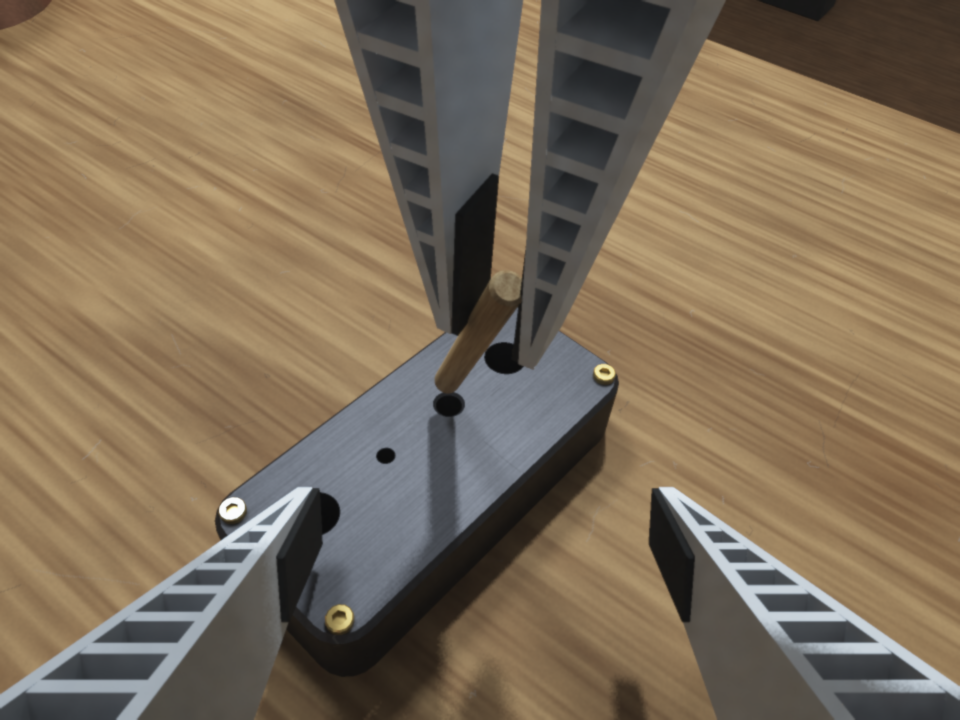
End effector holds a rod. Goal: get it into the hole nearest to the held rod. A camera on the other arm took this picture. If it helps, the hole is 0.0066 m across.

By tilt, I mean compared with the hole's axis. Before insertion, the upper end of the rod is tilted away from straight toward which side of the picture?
Right

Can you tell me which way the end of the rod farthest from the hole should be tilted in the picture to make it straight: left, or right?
Left

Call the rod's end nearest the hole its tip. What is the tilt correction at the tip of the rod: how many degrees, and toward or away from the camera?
24° toward the camera

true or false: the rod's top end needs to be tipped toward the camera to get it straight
false

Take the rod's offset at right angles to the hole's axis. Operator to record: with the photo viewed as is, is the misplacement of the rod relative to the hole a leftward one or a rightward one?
Leftward

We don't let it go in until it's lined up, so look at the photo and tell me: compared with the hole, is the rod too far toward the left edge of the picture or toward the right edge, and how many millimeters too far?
Toward the left edge, 0.7 mm

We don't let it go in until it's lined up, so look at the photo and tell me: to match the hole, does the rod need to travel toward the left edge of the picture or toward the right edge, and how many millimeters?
Toward the right edge, 0.7 mm
